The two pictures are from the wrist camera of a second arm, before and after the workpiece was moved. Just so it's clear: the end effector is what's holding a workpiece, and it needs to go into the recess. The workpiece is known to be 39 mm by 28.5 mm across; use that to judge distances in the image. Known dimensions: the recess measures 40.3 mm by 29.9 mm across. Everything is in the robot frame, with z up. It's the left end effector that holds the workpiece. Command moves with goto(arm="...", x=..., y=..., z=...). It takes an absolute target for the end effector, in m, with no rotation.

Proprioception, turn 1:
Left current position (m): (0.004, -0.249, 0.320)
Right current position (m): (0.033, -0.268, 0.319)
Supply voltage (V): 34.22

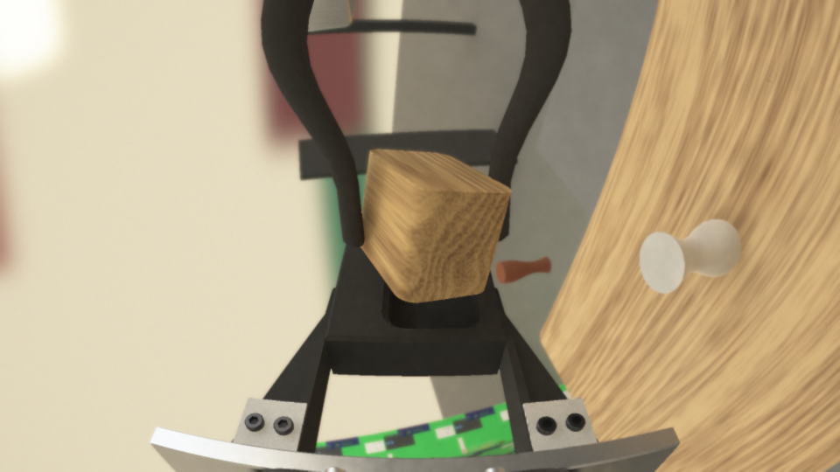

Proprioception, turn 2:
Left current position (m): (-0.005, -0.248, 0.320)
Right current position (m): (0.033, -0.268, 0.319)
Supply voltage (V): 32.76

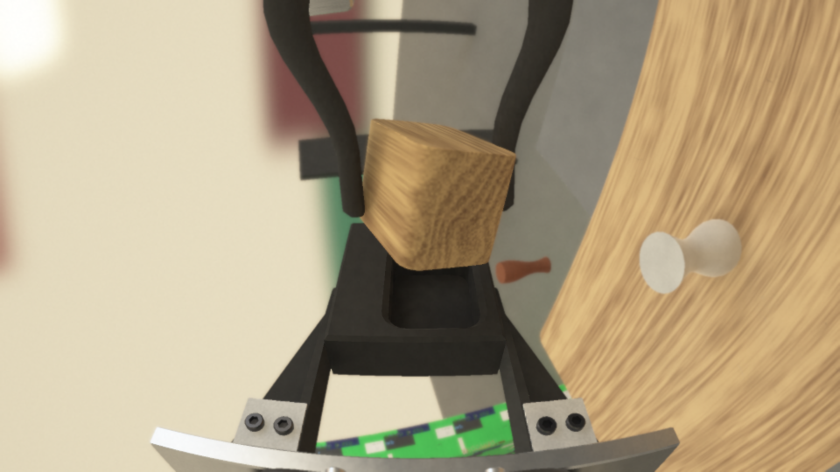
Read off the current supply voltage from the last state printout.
32.76 V

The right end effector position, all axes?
(0.033, -0.268, 0.319)
